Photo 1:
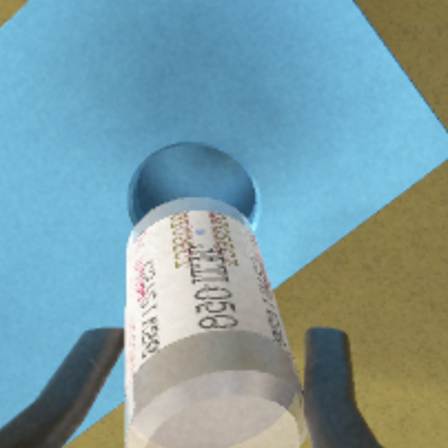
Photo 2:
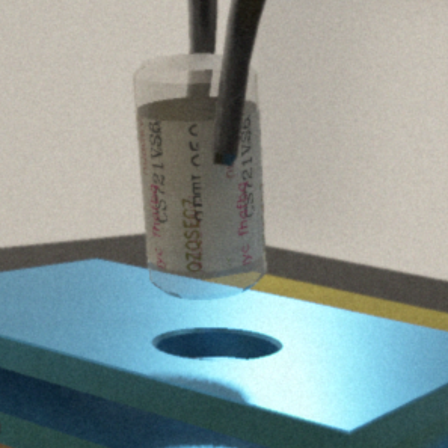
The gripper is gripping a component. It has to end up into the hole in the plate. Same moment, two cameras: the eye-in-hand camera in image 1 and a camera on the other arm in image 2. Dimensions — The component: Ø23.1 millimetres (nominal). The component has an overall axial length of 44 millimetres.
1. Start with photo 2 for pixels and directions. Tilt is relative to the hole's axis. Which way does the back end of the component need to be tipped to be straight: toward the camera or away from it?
The back end needs to be tipped away from the camera.

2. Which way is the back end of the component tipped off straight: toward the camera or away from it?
The back end is tipped toward the camera.

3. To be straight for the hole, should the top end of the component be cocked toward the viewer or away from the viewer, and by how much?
Away from the viewer, 10°

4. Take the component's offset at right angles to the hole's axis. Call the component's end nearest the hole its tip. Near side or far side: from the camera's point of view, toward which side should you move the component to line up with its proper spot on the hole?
Far side

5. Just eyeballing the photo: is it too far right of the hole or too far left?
It's too far left.

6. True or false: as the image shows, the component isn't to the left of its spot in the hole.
False

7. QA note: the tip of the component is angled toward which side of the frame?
Right

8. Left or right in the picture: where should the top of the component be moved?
Right

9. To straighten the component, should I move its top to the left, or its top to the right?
Top to the right
